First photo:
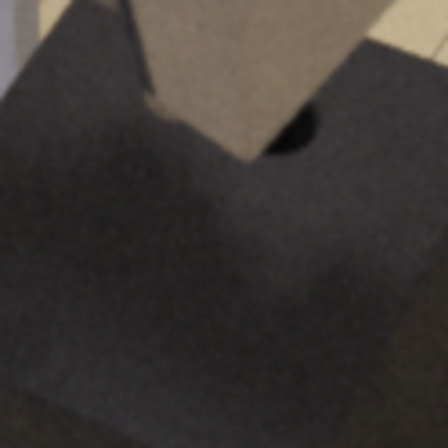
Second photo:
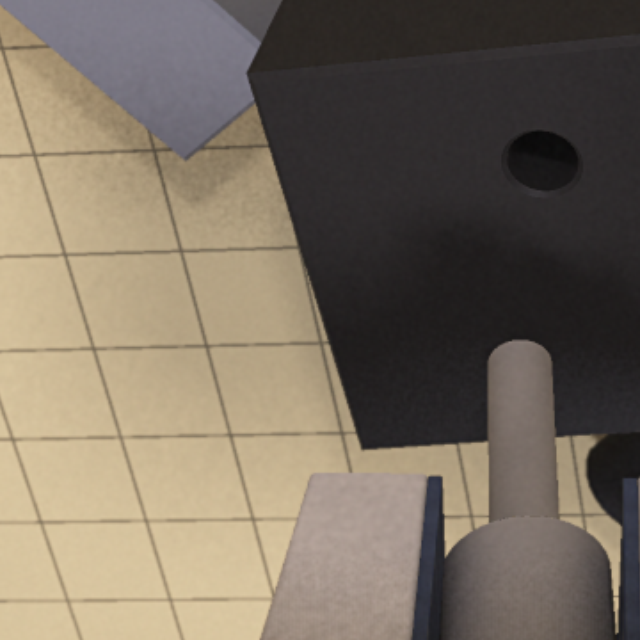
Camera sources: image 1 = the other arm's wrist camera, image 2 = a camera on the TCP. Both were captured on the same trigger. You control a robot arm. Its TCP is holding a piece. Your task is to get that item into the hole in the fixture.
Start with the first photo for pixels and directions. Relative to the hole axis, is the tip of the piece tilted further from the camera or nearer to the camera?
Further

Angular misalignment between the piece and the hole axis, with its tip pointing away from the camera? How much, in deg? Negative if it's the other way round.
+8

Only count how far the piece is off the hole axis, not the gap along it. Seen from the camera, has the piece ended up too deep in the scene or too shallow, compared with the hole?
Too shallow

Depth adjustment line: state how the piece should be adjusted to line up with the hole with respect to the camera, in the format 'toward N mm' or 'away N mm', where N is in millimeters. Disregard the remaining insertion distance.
away 5.6 mm
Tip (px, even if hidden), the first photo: (179, 94)
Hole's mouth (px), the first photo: (279, 122)
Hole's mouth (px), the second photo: (542, 164)
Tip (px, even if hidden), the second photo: (519, 358)
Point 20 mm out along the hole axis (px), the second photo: (510, 310)
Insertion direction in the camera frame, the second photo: [0.08, -0.49, 0.87]
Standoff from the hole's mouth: 14.9 mm
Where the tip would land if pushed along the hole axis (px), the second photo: (541, 248)
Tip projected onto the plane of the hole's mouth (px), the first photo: (209, 196)

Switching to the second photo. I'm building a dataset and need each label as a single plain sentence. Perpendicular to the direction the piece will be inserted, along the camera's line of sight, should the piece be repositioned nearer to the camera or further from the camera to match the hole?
It should be repositioned nearer to the camera.

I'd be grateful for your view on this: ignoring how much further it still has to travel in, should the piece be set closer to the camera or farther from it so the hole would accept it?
closer

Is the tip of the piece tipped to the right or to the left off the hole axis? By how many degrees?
9° left

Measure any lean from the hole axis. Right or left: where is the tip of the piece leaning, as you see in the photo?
left
